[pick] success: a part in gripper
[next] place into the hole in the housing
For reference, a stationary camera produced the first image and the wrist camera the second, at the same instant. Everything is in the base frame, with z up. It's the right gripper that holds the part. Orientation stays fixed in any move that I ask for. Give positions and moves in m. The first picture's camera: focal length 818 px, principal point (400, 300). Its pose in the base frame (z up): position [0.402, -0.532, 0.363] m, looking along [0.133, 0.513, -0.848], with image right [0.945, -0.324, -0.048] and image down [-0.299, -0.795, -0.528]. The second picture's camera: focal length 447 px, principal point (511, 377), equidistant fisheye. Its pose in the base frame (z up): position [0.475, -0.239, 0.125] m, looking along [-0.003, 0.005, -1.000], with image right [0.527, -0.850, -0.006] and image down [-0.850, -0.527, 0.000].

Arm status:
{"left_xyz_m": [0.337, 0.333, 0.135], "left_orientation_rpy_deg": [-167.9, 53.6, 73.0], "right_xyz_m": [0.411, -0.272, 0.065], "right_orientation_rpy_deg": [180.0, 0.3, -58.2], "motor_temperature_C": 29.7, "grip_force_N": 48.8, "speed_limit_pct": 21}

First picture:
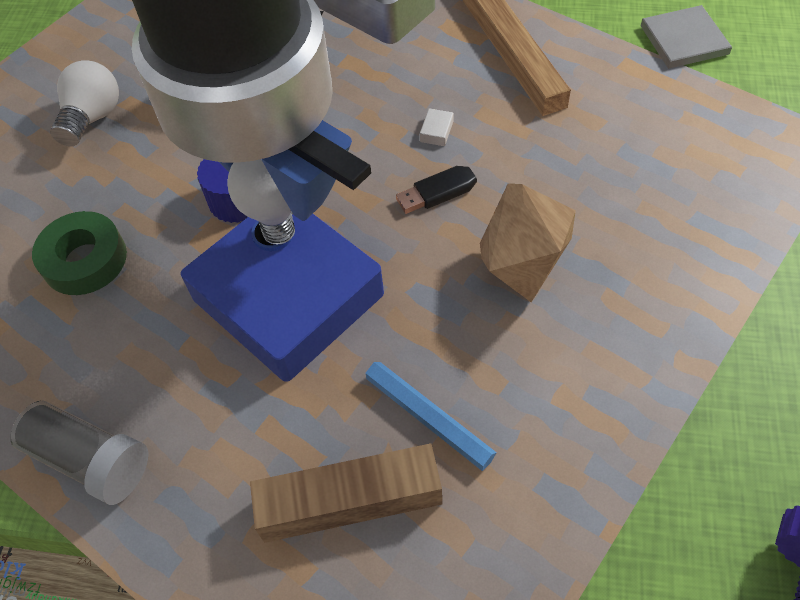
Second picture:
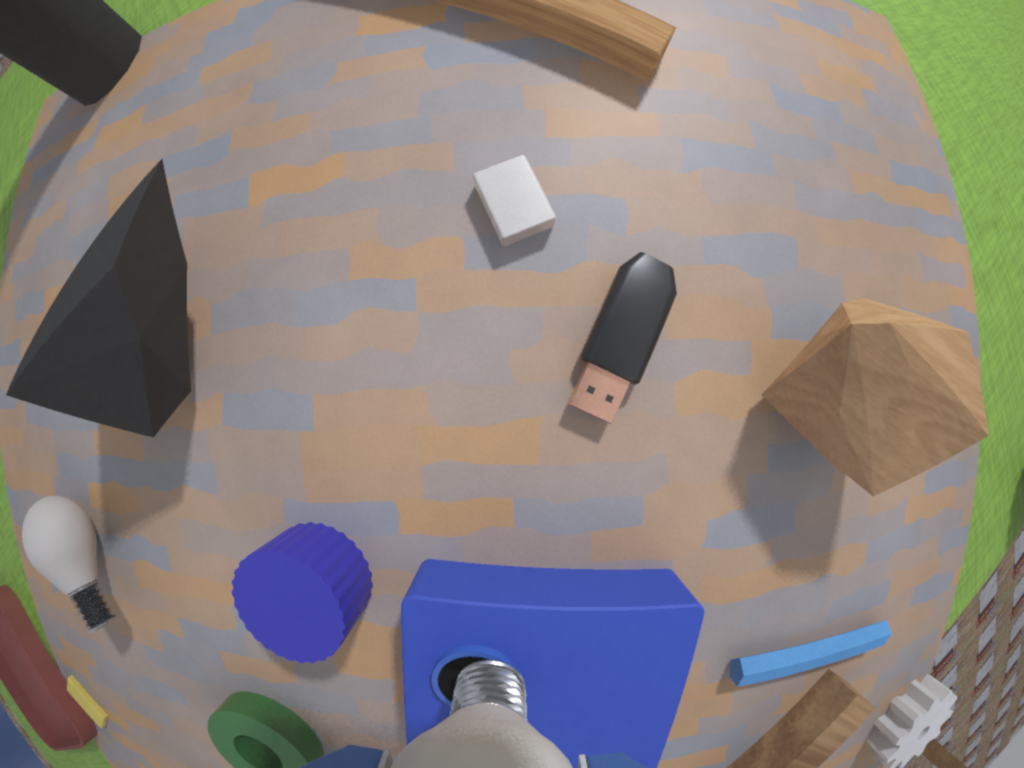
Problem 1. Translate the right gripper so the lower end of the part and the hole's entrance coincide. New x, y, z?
[0.408, -0.269, 0.064]
